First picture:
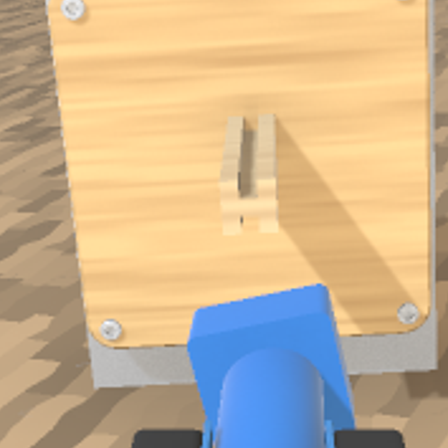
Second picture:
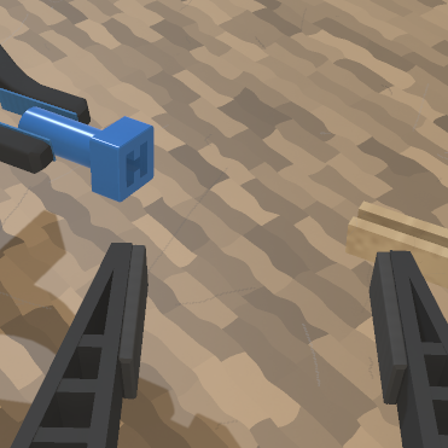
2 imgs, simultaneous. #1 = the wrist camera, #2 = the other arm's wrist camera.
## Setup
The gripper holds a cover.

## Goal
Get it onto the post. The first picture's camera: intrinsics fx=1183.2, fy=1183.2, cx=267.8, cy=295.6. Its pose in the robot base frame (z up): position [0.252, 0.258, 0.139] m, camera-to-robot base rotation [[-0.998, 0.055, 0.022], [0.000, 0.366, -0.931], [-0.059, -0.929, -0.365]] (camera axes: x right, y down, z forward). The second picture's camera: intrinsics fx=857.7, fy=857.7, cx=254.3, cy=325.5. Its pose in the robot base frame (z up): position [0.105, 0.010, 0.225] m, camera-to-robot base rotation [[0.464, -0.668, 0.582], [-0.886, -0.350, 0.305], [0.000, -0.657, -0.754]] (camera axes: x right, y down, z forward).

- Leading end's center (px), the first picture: (274, 356)
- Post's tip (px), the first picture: (249, 207)
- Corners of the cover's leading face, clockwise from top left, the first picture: (191, 308), (326, 280), (354, 403), (224, 429)
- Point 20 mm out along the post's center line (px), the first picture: (247, 245)
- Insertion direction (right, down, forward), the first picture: [0.00, -0.37, 0.93]
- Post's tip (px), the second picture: (354, 226)
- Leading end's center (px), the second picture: (137, 164)
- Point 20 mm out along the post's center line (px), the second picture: (283, 202)
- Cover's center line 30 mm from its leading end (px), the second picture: (49, 132)
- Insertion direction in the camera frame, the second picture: [0.89, 0.35, -0.31]
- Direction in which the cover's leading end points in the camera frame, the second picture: [0.87, 0.37, -0.32]
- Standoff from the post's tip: 62.4 mm
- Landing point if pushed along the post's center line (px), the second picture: (347, 237)
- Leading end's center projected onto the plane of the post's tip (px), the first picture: (272, 207)
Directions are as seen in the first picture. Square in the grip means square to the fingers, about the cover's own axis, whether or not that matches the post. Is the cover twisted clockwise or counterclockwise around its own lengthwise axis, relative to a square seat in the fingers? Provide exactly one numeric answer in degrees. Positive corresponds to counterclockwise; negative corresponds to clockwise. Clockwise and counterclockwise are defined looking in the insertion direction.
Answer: 13
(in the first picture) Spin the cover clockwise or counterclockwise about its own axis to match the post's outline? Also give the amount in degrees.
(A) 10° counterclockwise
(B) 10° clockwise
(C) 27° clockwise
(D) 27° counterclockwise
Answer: B
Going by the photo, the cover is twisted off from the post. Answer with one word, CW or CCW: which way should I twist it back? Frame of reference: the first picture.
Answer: CW
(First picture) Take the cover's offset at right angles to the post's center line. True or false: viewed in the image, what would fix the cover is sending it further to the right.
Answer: False
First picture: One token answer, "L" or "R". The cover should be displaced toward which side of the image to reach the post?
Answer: L
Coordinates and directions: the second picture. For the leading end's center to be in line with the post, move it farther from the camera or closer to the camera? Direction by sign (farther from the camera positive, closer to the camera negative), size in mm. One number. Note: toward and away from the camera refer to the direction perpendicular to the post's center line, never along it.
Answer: 2.7
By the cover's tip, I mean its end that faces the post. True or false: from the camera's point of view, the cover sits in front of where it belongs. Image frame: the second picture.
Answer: True
